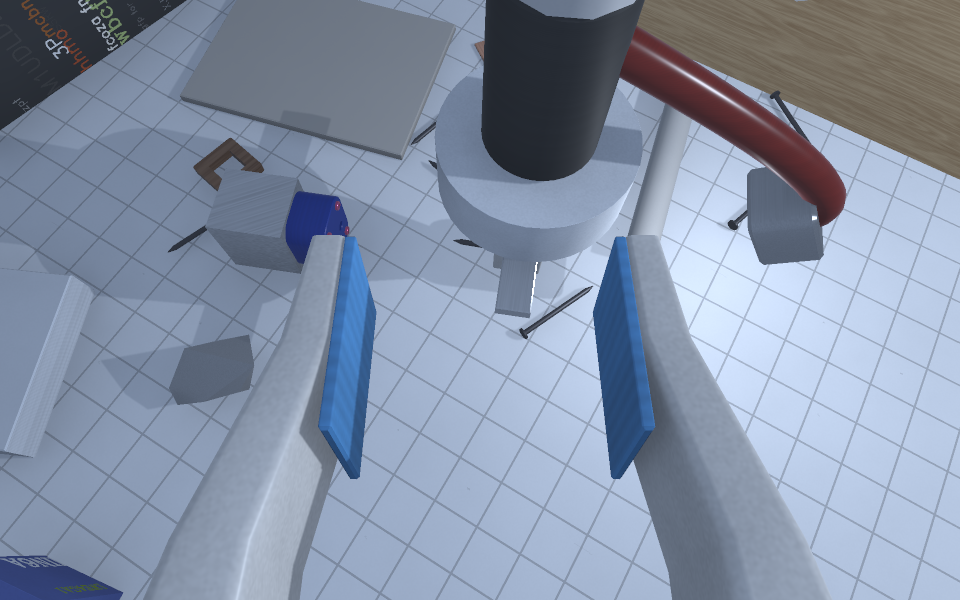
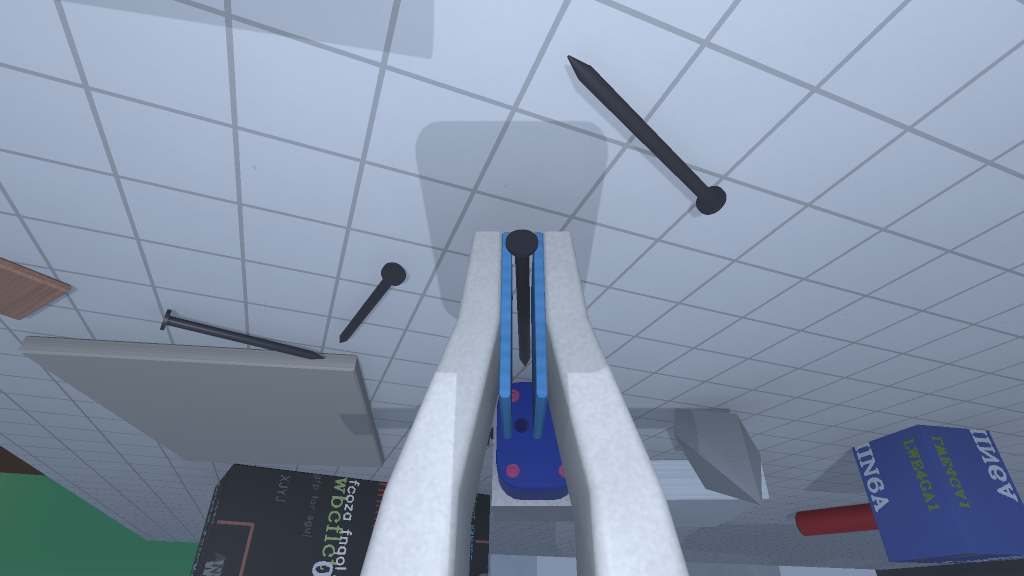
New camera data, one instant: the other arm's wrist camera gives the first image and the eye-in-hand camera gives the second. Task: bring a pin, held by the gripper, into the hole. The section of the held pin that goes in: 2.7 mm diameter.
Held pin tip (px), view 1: [453, 240]
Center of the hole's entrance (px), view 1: [341, 225]
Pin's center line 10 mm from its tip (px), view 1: [473, 243]
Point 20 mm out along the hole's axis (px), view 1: [380, 231]
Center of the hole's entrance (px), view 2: [521, 424]
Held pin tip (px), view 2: [525, 365]
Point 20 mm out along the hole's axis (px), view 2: [521, 404]
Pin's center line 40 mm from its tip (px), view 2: [522, 257]
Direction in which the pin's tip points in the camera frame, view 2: [0.02, 0.61, 0.79]
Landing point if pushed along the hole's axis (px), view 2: [523, 433]
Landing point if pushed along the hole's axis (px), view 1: [339, 224]
